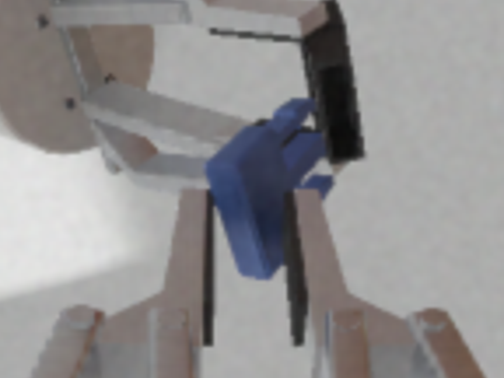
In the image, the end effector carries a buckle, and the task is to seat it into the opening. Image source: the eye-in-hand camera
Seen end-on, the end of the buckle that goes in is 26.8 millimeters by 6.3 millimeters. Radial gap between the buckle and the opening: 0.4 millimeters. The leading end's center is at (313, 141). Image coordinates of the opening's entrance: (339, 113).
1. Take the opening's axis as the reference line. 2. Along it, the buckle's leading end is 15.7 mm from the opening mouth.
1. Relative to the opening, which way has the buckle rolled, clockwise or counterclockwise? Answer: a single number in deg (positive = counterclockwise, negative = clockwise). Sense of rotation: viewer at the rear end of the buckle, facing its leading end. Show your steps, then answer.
Across its leading end, its midline runs from (302, 97) to (324, 183)
Matched to the opening, that would run from (306, 98) to (320, 182)
So it's rolled about 5° counterclockwise
So: 5

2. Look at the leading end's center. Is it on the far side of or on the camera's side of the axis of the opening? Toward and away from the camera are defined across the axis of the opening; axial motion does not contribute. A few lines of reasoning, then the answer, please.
Leading end at (313, 141), opening at (339, 113)
Gap along the axis ≈ 15.7 mm
Pushed straight in, it lands at (307, 110)
Its miss has a component of 10.2 px towards the camera
Scale that way ≈ 3.35 px/mm
Offset = 10.2 / 3.35 = 3.0 mm
So: camera's side

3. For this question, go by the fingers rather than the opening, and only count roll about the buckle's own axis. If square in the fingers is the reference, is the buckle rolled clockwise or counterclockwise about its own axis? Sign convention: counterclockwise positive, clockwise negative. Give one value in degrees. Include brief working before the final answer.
Across its leading end, its midline runs from (302, 97) to (324, 183)
Square in the fingers, that would run from (318, 101) to (309, 179)
So it's rolled about 21° counterclockwise
So: 21

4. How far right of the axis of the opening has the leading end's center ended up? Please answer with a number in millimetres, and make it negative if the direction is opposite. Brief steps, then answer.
Leading end at (313, 141), opening at (339, 113)
Gap along the axis ≈ 15.7 mm
Pushed straight in, it lands at (307, 110)
Its miss has a component of 30.7 px left
Scale that way ≈ 3.87 px/mm
Offset = 30.7 / 3.87 = 7.9 mm
So: -7.9

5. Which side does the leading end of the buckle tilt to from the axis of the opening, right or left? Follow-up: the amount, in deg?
right, 34°

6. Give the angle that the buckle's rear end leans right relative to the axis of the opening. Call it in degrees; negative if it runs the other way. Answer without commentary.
-34
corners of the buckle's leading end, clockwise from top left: (291, 97), (313, 98), (335, 184), (313, 182)
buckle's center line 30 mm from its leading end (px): (248, 212)
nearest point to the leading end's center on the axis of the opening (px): (348, 144)
